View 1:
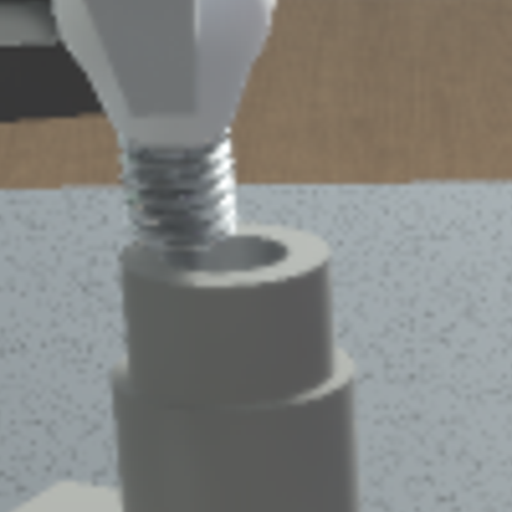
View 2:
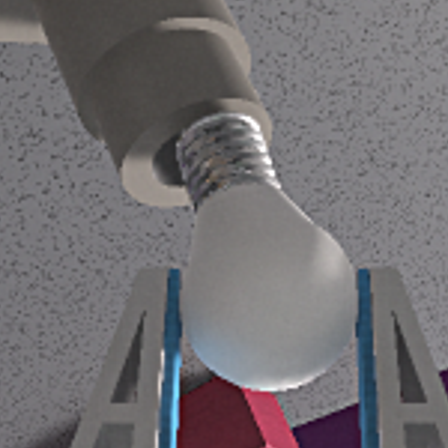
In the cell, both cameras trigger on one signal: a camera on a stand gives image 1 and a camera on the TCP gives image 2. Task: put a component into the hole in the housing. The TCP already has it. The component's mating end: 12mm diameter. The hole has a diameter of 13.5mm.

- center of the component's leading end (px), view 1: (181, 232)
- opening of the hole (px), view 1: (225, 253)
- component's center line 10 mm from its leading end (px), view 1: (174, 142)
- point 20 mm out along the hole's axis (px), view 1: (212, 64)
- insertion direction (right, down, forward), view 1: [-0.01, 0.88, 0.47]
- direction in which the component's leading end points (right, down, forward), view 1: [-0.03, 0.82, 0.57]
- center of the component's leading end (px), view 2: (217, 138)
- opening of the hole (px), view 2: (198, 155)
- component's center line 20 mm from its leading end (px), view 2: (256, 263)
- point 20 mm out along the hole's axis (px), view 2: (252, 271)
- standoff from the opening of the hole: 1.7 mm
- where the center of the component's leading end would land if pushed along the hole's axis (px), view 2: (212, 129)
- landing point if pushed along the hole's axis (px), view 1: (182, 247)
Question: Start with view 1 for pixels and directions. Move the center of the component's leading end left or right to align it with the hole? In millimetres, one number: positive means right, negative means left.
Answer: +4.4
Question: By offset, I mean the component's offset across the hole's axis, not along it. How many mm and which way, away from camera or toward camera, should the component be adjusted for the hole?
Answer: 2.7 mm toward the camera.
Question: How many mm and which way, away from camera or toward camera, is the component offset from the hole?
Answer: 2.7 mm away from the camera.
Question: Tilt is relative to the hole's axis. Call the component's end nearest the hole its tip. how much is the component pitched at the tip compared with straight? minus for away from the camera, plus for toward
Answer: -7°
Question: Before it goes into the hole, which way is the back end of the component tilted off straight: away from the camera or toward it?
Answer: The back end is tilted 7° toward the camera.
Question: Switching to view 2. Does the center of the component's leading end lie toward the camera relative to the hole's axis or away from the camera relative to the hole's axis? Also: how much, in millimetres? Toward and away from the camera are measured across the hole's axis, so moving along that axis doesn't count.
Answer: 4.0 mm toward
